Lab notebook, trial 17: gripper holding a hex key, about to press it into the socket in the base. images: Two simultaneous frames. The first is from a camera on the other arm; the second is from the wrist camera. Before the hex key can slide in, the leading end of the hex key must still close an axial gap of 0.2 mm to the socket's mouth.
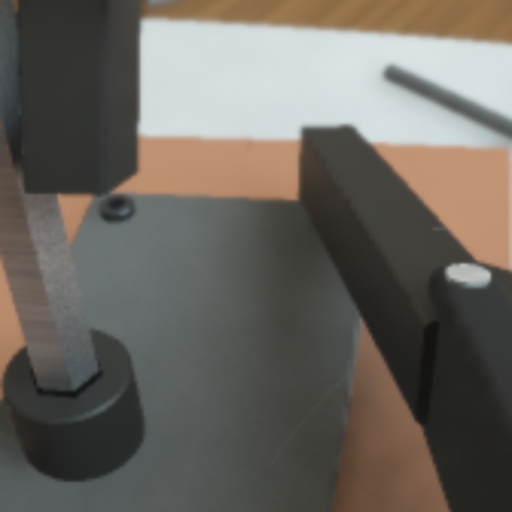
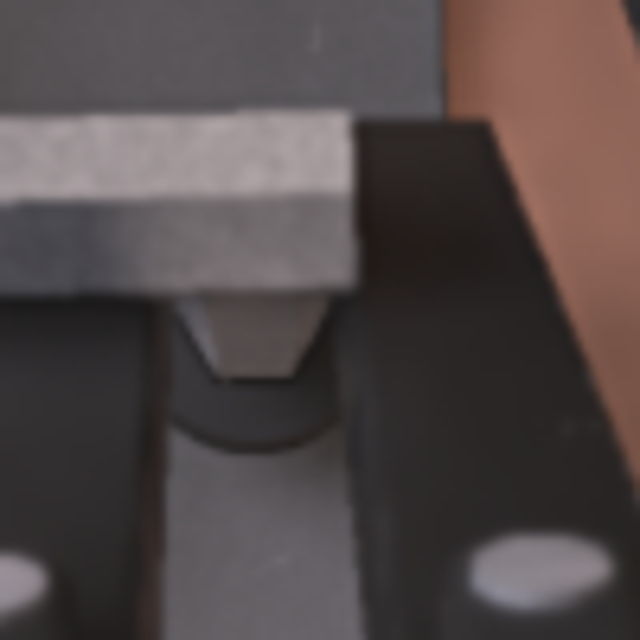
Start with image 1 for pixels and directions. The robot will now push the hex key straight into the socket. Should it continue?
Yes. It's lined up and straight, so slide it straight in.
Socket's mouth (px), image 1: (66, 371)
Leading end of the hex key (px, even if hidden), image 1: (65, 370)
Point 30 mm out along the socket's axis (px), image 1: (12, 171)
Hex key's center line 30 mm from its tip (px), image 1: (12, 169)
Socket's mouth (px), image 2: (253, 316)
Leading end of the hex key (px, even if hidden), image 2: (253, 317)
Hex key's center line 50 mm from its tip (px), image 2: (250, 226)
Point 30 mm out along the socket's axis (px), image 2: (253, 269)
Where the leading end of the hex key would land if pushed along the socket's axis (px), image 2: (253, 318)
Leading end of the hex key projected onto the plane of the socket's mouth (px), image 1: (66, 371)
